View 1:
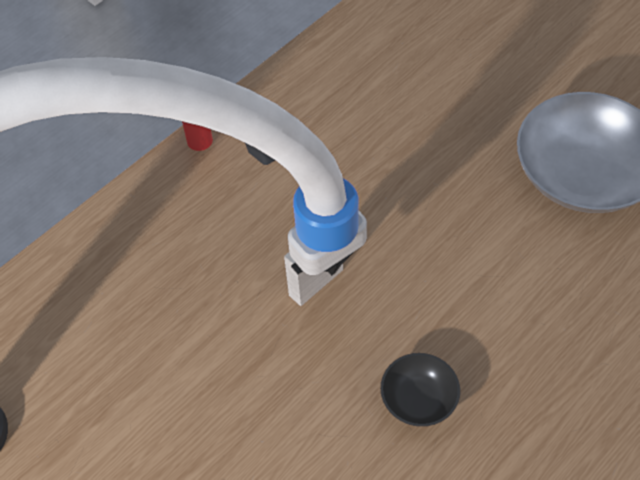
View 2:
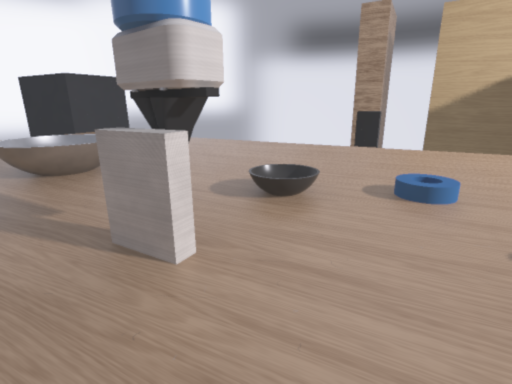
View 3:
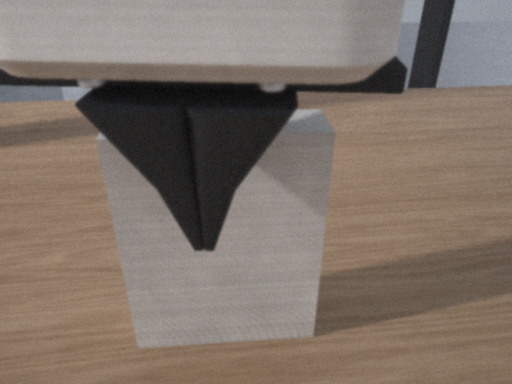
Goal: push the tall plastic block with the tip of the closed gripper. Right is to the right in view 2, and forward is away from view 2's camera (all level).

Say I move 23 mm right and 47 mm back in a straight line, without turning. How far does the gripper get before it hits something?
About 6 mm
